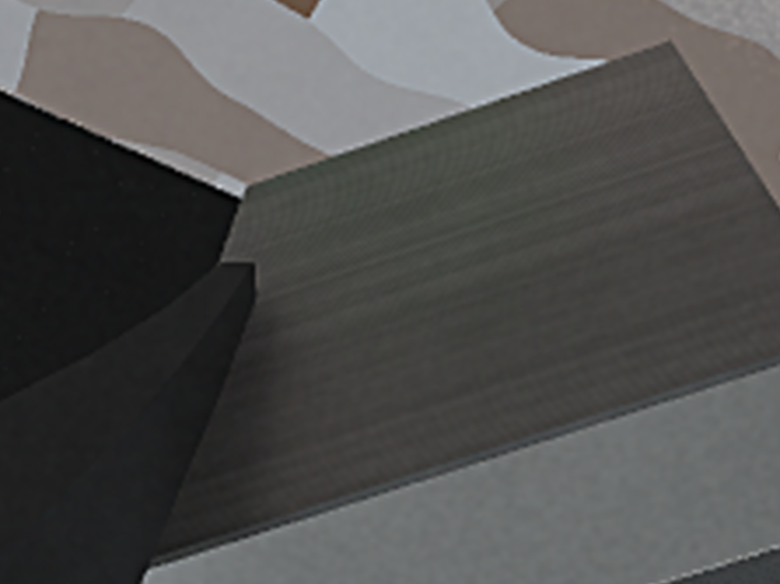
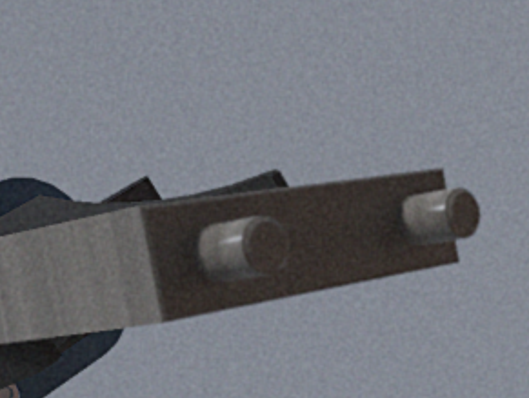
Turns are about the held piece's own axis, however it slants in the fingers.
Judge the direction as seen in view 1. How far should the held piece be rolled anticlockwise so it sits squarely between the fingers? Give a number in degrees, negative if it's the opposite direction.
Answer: -20.0
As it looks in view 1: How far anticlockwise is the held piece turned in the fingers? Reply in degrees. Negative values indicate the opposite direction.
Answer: 20.0
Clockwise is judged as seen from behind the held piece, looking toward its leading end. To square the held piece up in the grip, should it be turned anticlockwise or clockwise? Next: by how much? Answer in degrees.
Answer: clockwise, 20.0 deg
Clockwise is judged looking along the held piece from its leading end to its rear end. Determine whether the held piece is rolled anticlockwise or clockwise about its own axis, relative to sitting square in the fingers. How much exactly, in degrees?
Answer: clockwise, 20.0 deg
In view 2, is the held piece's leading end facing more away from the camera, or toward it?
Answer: toward
